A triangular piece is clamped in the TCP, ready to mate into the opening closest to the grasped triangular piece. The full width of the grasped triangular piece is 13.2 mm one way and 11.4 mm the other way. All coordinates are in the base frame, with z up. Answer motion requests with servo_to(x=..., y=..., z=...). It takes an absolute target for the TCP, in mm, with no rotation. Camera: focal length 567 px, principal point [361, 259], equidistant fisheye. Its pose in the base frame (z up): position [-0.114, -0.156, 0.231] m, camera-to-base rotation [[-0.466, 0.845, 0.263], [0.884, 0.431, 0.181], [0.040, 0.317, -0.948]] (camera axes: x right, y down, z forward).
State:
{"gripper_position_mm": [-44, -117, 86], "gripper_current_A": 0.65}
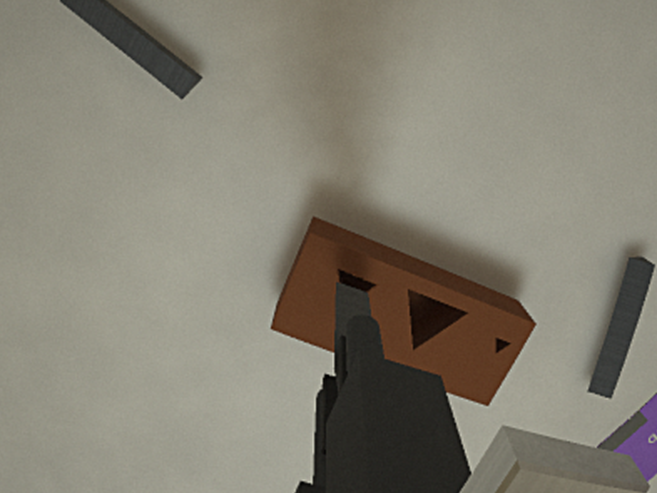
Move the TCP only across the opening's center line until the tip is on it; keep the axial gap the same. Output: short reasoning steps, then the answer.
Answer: Now at [-44, -117, 86]
Move by [-2, 1, 0]
x: -44 - 2 = -46
y: -117 + 1 = -116
z: 86 + 0 = 86
=> servo_to(x=-46, y=-116, z=86)

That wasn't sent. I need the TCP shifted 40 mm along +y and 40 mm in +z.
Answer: servo_to(x=-44, y=-77, z=126)
